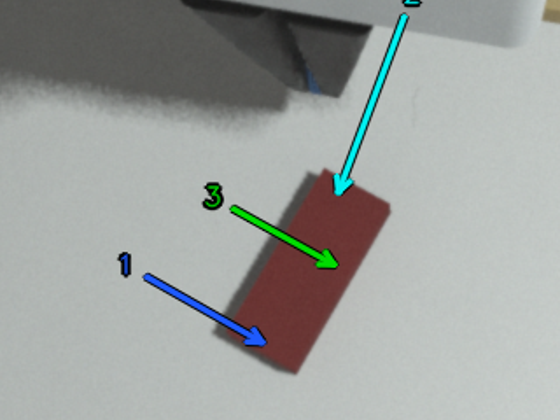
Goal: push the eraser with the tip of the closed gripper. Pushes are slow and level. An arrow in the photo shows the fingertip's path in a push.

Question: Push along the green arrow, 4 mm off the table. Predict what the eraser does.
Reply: It slides, and turns clockwise by about 35° (seen from above).
